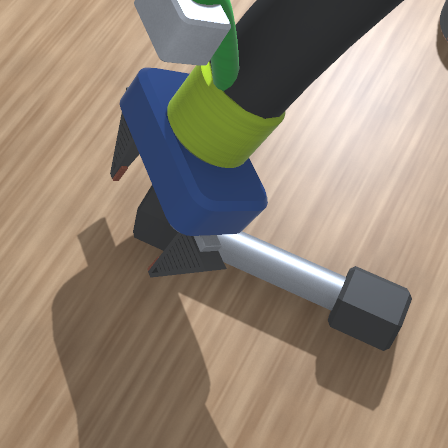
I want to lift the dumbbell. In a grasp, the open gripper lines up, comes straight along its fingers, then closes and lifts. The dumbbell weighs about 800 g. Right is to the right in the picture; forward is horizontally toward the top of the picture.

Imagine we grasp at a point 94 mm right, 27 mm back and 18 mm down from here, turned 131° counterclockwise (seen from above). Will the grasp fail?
No.
